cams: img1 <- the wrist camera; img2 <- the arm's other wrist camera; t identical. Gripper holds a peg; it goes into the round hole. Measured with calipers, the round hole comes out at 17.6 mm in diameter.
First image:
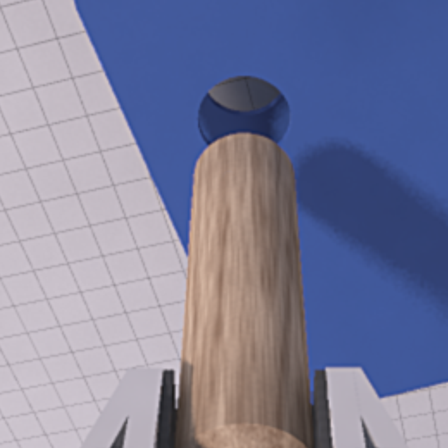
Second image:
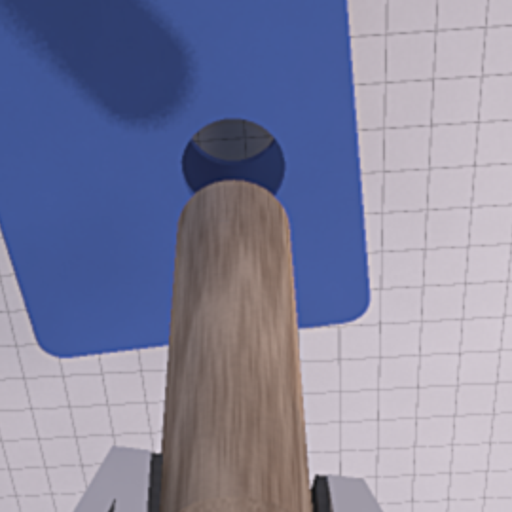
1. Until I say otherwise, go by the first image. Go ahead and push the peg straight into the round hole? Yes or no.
Yes. It's lined up and straight, so push it straight in.
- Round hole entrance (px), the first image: (244, 120)
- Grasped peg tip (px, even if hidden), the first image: (244, 173)
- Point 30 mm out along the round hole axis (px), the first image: (244, 204)
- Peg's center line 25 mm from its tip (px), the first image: (244, 255)
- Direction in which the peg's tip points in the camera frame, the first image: [0.00, -0.66, 0.75]
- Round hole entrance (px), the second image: (233, 168)
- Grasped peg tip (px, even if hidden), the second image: (233, 226)
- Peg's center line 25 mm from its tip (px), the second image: (233, 315)
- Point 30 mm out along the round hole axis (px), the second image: (233, 259)
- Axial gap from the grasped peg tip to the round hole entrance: 19.9 mm
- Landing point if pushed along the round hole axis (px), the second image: (233, 168)
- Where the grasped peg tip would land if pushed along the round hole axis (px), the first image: (244, 120)
